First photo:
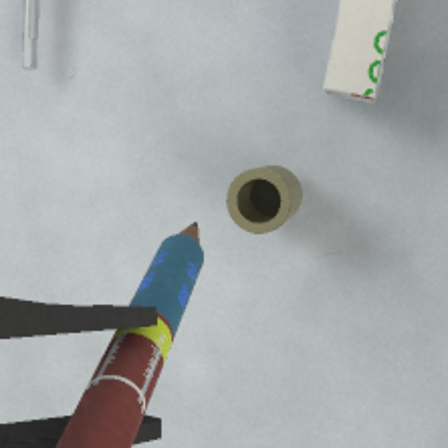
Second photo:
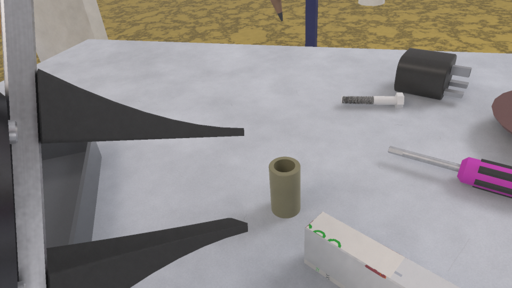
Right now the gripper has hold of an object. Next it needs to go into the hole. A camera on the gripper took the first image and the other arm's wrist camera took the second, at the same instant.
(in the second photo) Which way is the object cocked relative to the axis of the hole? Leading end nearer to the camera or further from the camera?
nearer
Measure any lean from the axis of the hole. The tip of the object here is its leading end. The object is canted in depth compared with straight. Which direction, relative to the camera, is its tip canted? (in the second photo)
Toward the camera
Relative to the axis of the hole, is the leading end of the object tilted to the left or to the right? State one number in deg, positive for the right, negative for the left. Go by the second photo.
+15.1
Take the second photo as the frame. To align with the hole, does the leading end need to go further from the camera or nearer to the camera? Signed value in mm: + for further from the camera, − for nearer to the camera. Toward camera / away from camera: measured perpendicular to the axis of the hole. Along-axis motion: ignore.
0
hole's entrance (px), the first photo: [258, 201]
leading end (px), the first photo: [195, 224]
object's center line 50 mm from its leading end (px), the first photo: [135, 356]
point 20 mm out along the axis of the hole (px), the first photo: [248, 206]
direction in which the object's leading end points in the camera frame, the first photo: [0.18, -0.43, 0.89]
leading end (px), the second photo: [282, 21]
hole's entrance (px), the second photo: [284, 165]
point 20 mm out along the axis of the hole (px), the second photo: [283, 136]
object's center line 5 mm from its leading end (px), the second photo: [278, 9]
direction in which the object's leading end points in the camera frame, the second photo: [0.32, 0.85, 0.43]
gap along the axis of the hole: 83 mm
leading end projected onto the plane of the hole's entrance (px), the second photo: [286, 165]
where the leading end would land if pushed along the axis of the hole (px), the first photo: [257, 197]
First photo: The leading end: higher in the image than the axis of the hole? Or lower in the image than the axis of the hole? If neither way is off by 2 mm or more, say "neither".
neither
